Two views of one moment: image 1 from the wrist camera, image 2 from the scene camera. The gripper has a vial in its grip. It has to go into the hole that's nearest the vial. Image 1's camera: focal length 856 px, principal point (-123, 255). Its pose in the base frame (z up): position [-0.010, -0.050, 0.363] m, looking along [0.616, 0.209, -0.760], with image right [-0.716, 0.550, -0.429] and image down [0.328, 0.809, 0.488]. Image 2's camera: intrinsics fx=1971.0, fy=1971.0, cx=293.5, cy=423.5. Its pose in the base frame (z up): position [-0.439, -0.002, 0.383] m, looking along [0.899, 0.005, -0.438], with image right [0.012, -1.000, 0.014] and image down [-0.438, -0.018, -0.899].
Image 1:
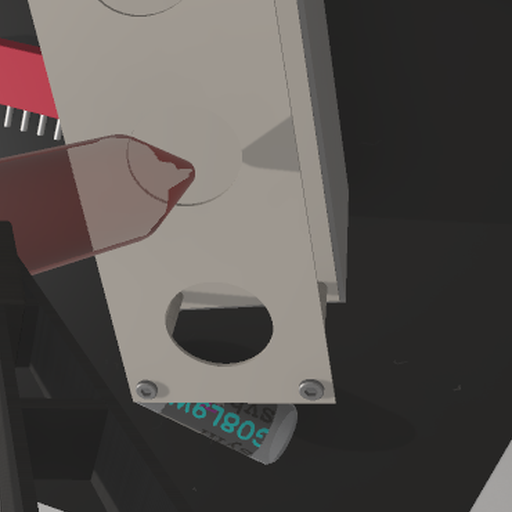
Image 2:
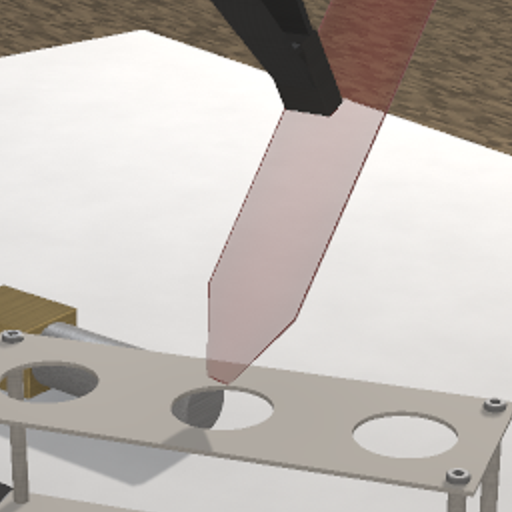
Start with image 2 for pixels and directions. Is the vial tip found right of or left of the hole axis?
Left
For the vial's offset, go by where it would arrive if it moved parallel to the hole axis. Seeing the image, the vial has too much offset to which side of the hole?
The left
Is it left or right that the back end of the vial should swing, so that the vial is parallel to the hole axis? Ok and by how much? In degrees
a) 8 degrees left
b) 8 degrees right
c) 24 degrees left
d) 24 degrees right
c
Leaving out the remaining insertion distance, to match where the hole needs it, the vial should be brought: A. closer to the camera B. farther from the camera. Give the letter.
B
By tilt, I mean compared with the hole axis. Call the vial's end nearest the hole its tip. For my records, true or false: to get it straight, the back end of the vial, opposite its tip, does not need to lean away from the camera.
True
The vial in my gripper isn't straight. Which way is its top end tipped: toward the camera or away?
Away from the camera.
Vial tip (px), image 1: (184, 172)
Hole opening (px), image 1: (182, 157)
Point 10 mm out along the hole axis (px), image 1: (176, 172)
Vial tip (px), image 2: (217, 380)
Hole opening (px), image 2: (222, 407)
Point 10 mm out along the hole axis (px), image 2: (222, 375)
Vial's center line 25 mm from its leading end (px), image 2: (253, 298)
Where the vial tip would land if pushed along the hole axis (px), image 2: (217, 409)
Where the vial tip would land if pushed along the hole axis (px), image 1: (189, 158)
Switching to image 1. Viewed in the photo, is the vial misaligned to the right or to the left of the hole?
Right
